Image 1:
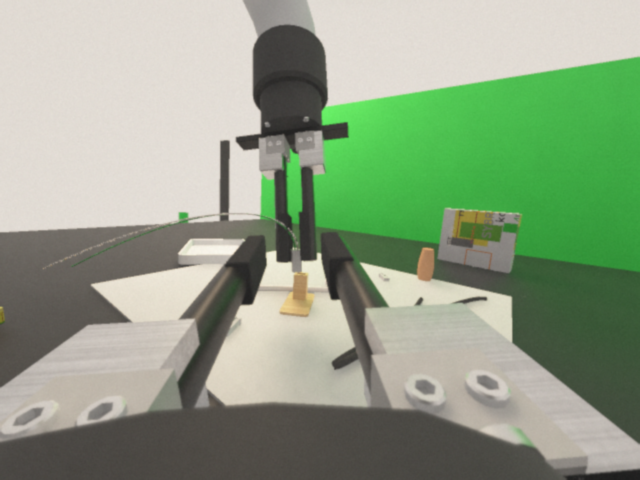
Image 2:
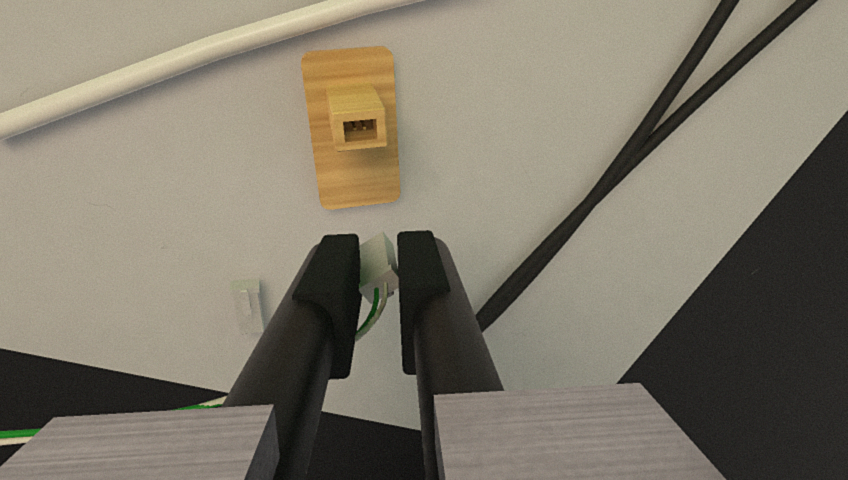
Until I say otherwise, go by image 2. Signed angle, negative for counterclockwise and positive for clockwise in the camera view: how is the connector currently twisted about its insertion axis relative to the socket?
-30°
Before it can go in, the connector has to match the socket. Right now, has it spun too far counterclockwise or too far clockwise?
counterclockwise
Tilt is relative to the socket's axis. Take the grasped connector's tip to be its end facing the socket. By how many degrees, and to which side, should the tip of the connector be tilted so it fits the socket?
4° to the left
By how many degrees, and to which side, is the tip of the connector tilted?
4° to the right
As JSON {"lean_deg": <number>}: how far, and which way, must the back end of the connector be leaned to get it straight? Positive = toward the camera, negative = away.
{"lean_deg": -2}
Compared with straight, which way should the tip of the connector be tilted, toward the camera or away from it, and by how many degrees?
Toward the camera, 2°
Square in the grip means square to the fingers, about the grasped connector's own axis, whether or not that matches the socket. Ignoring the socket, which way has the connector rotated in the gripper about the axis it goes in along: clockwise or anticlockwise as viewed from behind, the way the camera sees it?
anticlockwise
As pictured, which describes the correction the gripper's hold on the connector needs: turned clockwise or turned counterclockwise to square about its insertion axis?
It needs to be turned clockwise.
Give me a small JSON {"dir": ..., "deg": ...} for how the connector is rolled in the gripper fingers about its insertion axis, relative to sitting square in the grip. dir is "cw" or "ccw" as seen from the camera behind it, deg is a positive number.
{"dir": "ccw", "deg": 30}
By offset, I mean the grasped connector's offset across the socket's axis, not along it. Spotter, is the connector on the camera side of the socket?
No
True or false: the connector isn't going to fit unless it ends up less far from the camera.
True
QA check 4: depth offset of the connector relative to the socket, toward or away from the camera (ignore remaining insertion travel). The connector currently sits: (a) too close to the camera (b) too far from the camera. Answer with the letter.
b
